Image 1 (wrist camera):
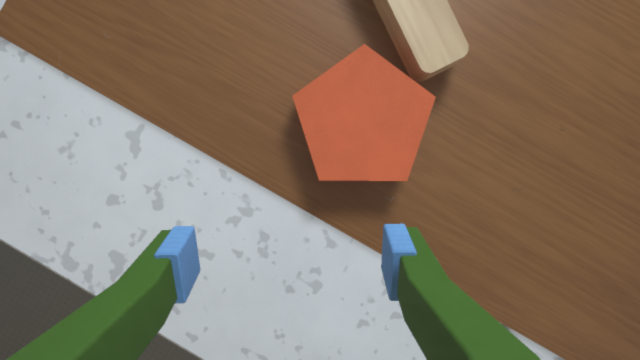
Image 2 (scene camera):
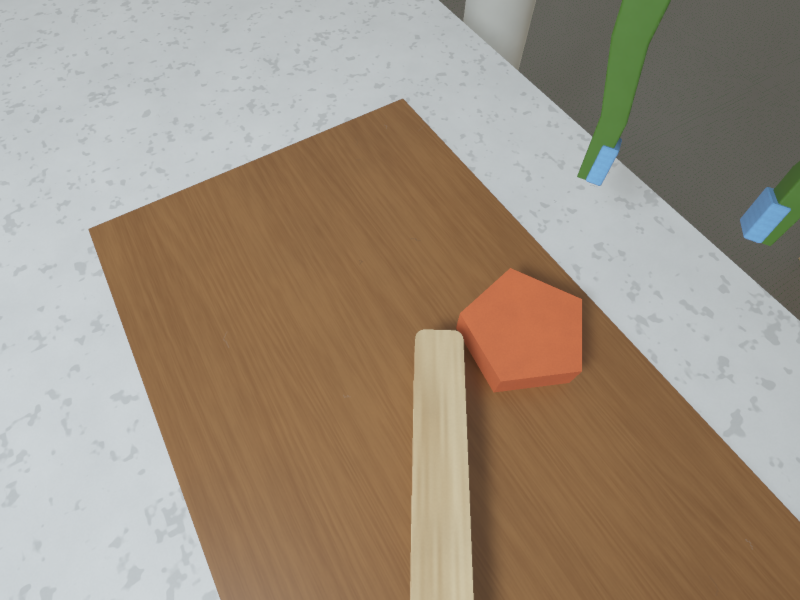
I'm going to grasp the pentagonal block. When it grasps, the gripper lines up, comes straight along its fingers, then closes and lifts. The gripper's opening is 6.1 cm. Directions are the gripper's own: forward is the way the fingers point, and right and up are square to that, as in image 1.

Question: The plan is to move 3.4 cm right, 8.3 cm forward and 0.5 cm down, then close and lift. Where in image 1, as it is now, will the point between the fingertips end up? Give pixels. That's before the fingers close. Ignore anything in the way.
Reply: (364, 173)

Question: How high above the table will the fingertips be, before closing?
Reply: 0.7 cm

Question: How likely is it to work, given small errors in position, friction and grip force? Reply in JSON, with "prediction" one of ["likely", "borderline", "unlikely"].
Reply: {"prediction": "likely"}

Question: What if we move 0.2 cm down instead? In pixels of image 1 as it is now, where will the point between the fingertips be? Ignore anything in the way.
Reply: (290, 254)

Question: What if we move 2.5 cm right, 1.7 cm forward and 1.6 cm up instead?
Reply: (360, 183)
